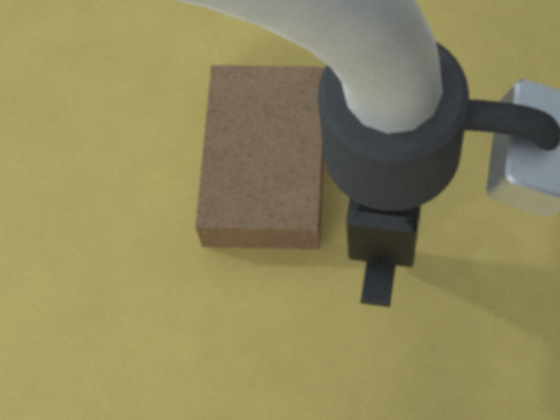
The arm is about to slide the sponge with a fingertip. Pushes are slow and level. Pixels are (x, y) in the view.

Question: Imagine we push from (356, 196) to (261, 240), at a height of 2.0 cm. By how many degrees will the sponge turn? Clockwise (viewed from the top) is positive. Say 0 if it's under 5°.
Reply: 27
